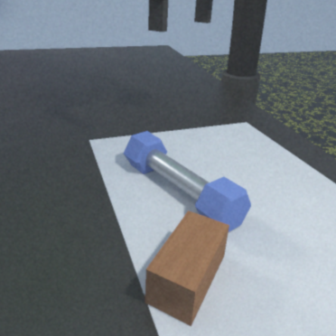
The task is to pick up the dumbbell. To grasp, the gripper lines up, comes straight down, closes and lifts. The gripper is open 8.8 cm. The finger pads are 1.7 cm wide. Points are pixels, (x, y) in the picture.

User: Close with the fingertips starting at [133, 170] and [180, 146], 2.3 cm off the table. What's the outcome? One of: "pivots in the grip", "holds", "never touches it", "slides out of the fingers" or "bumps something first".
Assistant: slides out of the fingers
